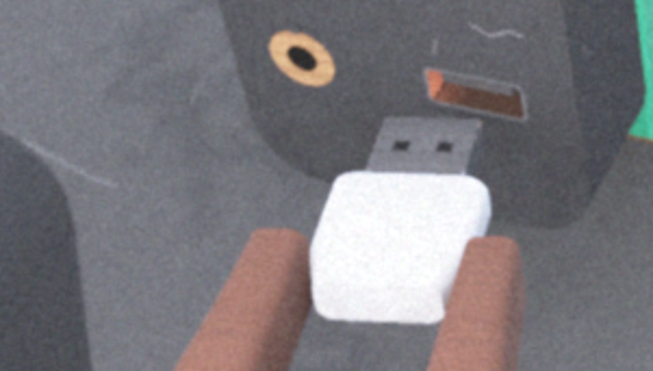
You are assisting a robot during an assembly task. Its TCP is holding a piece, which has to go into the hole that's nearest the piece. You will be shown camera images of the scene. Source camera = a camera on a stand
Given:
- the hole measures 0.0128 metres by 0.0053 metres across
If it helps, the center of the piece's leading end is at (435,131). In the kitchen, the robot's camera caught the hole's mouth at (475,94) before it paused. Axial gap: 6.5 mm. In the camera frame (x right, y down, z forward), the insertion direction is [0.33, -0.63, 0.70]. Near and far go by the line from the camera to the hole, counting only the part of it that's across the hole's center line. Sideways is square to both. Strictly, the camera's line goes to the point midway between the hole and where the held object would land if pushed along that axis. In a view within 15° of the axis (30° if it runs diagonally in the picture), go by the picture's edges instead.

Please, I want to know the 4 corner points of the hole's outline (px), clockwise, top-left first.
(426,69), (519,88), (525,119), (432,100)
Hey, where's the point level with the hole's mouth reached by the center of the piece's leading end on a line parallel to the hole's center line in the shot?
(457,95)
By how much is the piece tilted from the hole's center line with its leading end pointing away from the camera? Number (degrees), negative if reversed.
11
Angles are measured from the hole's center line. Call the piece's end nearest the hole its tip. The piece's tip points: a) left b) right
a
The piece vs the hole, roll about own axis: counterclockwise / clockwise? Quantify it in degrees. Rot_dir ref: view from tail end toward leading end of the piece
0 degrees
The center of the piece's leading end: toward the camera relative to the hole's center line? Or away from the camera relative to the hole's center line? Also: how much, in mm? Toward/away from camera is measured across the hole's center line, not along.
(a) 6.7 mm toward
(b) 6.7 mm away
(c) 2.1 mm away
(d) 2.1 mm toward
c
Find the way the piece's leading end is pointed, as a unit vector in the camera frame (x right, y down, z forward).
[0.09, -0.59, 0.80]
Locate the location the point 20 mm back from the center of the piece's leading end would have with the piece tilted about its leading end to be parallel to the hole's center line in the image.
(360,245)
